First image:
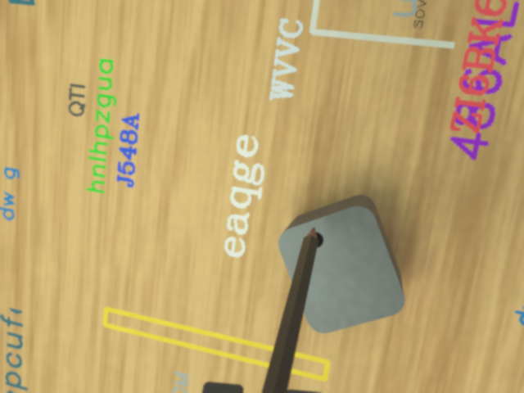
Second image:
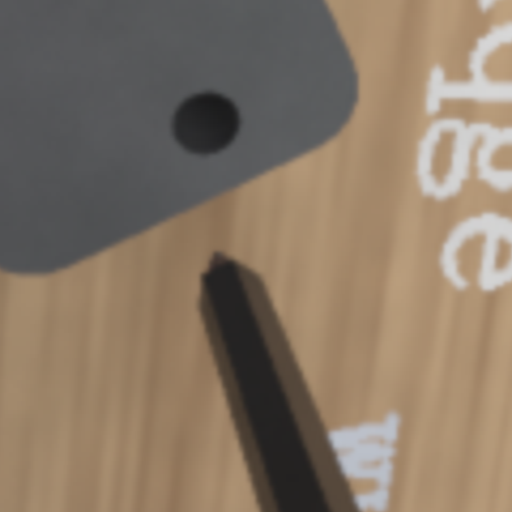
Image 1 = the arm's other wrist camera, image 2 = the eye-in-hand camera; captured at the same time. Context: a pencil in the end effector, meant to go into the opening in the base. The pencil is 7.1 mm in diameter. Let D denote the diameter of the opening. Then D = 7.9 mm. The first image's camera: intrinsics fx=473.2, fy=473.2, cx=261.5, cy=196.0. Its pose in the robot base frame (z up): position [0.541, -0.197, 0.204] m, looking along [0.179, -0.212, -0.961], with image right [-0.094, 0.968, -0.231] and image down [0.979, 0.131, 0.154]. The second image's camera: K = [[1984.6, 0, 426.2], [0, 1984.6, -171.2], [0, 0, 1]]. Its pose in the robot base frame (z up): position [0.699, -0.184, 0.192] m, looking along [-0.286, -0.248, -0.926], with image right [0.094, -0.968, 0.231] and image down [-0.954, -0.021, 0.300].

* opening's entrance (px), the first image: (315, 239)
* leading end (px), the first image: (314, 227)
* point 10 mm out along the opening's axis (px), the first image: (312, 245)
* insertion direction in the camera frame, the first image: [0.23, -0.15, 0.96]
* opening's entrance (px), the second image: (206, 123)
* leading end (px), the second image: (216, 254)
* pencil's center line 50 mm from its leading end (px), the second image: (275, 418)
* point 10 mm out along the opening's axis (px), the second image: (217, 163)
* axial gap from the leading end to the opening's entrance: 13.7 mm
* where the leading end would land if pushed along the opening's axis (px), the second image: (200, 195)
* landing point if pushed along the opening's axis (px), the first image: (317, 221)

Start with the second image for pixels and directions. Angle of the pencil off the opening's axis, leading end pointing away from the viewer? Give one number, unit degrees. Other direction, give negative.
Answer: 13

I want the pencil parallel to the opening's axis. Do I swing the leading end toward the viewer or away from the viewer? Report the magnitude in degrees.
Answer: toward, 13°

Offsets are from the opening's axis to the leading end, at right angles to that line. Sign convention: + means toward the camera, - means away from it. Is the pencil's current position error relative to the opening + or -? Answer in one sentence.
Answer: The error is -.
